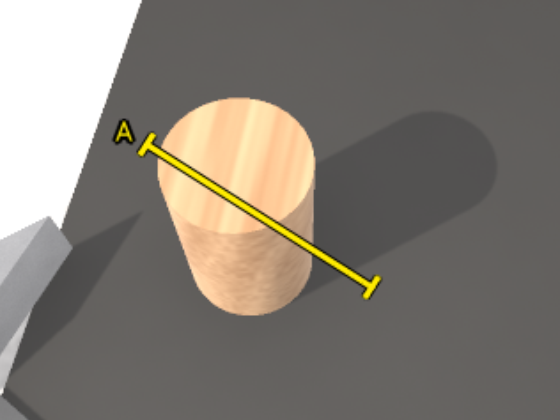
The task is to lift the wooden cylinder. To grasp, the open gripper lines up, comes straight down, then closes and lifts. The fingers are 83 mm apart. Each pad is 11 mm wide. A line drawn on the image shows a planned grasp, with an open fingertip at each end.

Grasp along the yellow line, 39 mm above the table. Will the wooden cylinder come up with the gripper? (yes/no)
yes
